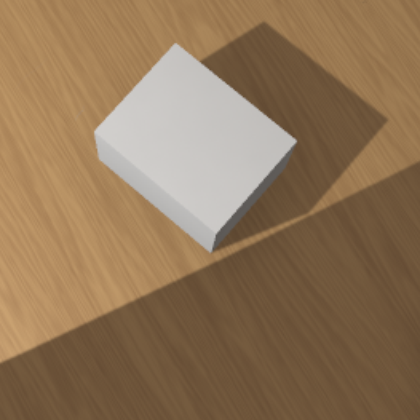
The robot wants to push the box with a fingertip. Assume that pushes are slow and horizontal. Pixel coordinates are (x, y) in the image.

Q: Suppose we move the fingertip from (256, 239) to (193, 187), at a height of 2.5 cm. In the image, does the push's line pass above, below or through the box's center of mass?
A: Below it

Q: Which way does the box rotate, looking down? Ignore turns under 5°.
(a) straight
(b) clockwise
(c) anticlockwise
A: b
